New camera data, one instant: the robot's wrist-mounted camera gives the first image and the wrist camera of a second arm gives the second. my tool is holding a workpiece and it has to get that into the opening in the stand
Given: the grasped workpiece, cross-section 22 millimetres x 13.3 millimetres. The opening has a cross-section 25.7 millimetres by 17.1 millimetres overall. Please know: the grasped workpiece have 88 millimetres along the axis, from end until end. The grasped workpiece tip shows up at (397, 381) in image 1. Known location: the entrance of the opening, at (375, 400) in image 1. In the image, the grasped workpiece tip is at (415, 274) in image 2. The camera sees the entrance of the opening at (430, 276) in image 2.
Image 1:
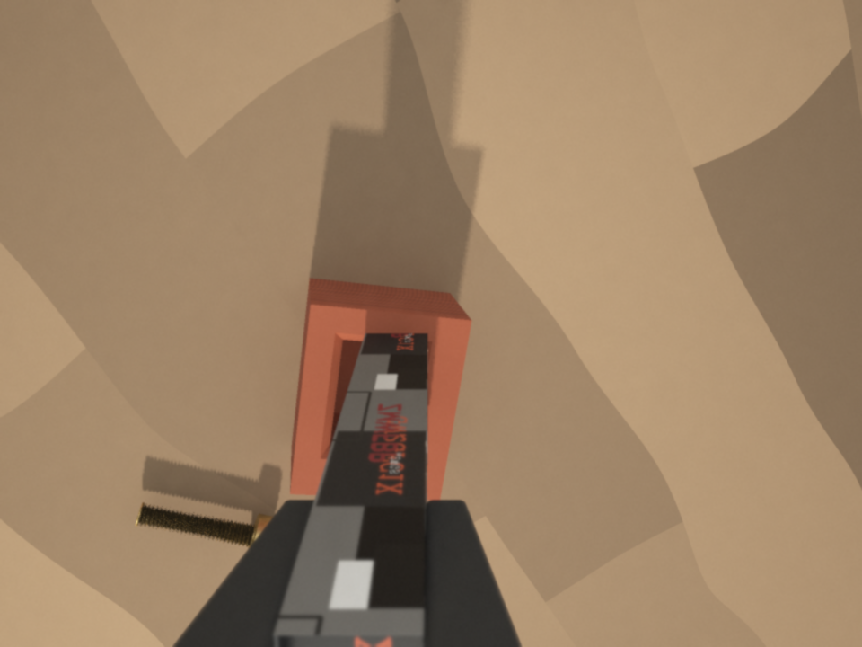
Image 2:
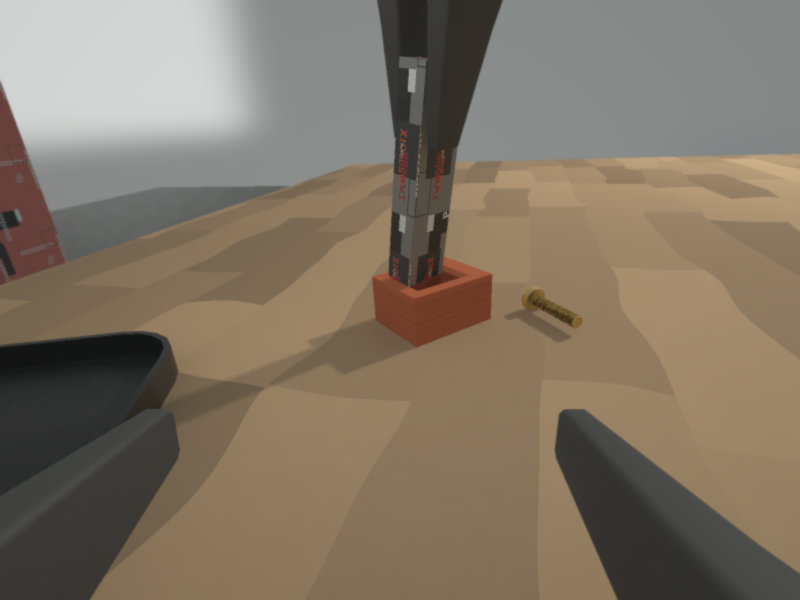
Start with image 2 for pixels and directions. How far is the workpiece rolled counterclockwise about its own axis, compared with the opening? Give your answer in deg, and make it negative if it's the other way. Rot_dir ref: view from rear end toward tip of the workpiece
8.8
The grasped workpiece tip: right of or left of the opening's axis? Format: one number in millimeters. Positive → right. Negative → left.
-6.7
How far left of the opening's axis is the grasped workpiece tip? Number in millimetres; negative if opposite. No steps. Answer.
6.7
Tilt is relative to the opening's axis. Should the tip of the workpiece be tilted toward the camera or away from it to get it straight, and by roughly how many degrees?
Toward the camera, 7.8°
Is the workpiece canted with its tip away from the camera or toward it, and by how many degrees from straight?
Tip away from the camera, 7.8°
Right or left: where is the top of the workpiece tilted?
right
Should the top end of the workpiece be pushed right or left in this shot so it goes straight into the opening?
Left.
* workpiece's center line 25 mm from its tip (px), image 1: (390, 432)
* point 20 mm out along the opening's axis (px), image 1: (385, 443)
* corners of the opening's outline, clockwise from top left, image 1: (343, 342), (421, 349), (405, 455), (329, 451)
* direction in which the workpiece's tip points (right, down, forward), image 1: [0.00, -0.29, 0.96]
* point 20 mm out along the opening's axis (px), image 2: (428, 234)
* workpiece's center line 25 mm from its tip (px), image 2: (419, 223)
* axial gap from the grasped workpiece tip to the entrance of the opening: 1.5 mm
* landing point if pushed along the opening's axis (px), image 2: (415, 277)
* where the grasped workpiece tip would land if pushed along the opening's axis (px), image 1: (396, 379)
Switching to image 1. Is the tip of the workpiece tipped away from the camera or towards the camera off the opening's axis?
away
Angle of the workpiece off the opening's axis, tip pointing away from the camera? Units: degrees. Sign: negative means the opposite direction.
3.2
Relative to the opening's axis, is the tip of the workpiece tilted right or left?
right
